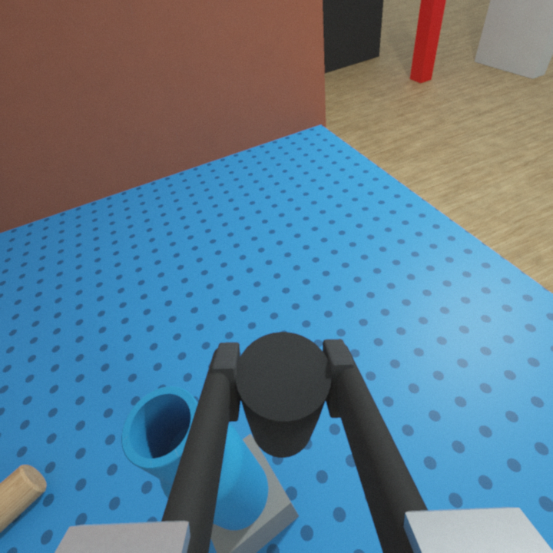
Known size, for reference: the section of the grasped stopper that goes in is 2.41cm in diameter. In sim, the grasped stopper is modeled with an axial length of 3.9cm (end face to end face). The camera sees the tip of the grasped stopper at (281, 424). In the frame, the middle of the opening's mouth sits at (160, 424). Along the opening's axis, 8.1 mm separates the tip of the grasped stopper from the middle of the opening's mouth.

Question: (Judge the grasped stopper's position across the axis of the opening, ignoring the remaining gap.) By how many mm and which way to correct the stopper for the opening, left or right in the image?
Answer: 49.3 mm left
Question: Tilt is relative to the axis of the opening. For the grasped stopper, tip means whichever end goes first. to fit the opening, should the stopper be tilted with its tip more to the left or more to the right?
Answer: right
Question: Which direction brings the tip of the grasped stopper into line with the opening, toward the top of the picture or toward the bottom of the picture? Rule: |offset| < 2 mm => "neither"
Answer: Up
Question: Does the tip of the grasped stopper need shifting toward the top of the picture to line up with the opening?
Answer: Yes
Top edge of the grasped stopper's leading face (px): (281, 394)
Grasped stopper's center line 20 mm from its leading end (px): (282, 401)
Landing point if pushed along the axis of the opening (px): (284, 431)
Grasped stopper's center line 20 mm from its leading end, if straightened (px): (273, 402)
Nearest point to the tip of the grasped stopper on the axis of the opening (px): (151, 416)
